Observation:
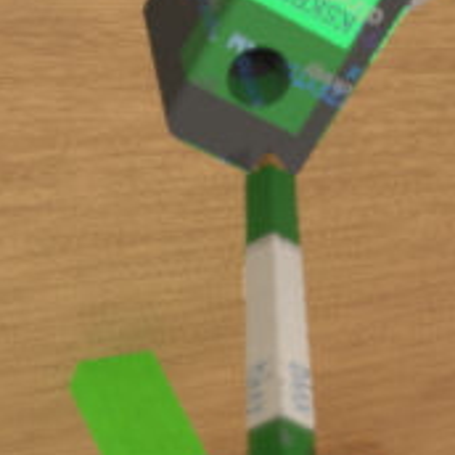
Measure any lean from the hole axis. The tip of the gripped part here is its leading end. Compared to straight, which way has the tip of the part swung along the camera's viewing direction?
Away from the camera

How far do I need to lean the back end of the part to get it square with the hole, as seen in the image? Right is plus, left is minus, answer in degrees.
7°

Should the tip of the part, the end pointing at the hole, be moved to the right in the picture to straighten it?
No

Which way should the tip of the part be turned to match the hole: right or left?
Left

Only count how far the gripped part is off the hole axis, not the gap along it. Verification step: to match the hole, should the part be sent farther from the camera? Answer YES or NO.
NO

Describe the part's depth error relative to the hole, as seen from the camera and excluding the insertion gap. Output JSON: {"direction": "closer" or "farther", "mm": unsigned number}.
{"direction": "farther", "mm": 6.6}

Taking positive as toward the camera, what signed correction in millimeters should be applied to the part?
+6.6 mm

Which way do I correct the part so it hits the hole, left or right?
right

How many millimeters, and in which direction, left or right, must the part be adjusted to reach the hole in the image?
2.2 mm, right
